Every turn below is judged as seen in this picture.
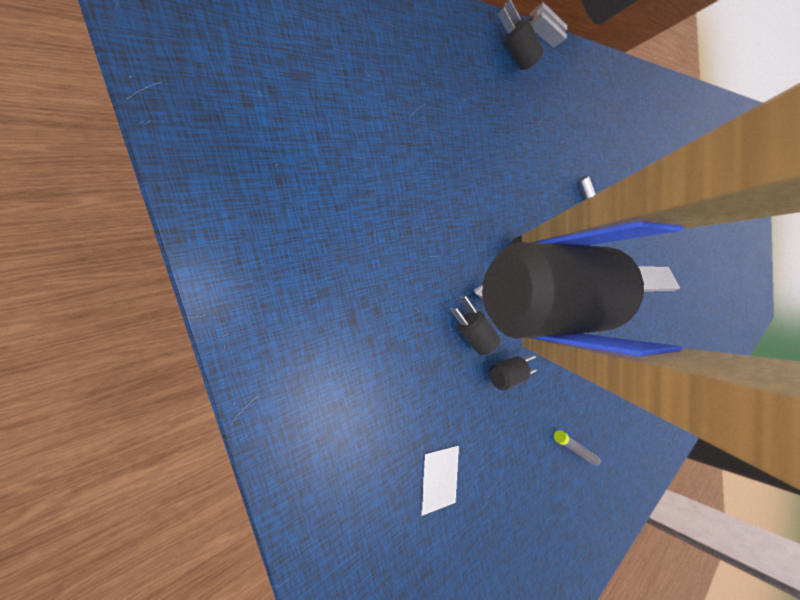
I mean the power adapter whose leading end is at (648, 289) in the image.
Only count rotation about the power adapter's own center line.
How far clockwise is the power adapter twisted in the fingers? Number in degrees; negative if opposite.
-24

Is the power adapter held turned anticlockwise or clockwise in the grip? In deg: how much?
24 deg anticlockwise
